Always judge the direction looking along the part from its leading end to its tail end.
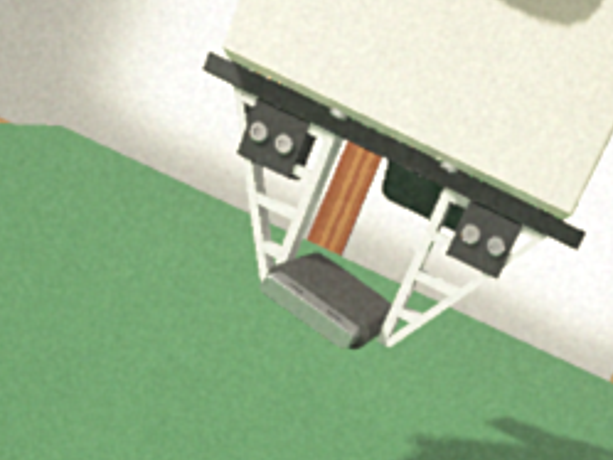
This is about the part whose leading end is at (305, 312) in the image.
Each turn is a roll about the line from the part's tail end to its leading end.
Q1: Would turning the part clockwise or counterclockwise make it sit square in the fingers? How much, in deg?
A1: Counterclockwise, 9°

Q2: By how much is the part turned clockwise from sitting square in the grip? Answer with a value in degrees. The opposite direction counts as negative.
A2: +9
